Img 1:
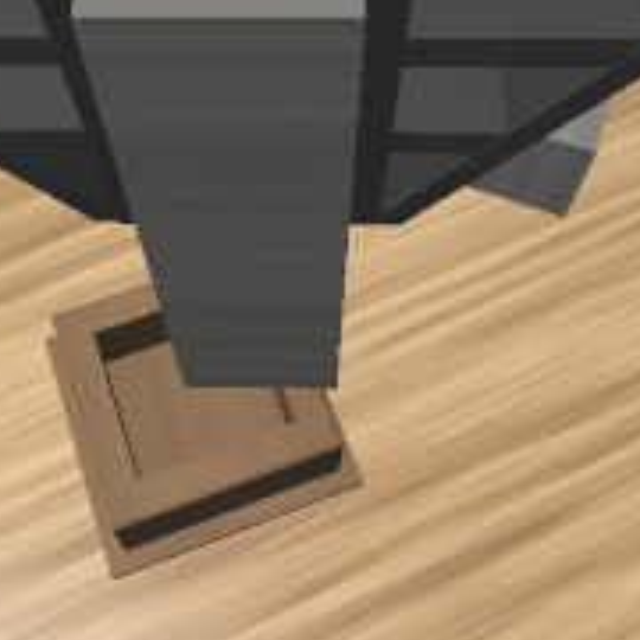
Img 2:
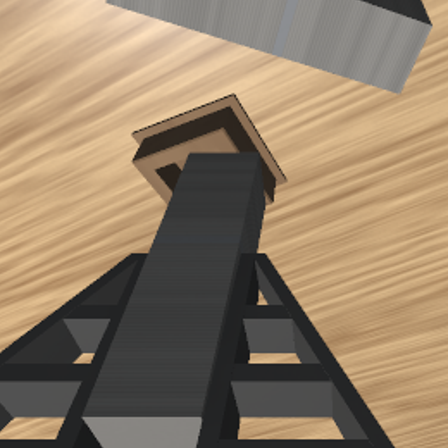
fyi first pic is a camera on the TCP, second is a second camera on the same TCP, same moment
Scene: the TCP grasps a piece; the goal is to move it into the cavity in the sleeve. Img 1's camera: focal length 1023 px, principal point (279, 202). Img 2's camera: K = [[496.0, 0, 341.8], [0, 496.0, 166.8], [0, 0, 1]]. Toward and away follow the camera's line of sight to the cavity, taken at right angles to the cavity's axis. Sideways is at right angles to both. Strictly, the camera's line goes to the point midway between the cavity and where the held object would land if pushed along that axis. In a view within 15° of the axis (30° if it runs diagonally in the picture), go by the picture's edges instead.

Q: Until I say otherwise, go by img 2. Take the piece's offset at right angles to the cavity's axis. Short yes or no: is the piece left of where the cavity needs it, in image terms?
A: No
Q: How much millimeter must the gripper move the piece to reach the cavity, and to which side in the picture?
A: 4.8 mm to the left
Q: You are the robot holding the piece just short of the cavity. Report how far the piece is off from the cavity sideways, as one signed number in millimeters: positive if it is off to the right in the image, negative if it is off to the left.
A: +4.8 mm
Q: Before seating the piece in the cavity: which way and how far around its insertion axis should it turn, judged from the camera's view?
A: counterclockwise 22°
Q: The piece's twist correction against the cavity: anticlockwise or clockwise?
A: The twist correction is anticlockwise.
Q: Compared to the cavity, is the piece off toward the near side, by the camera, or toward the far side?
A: Toward the near side, 6.8 mm.
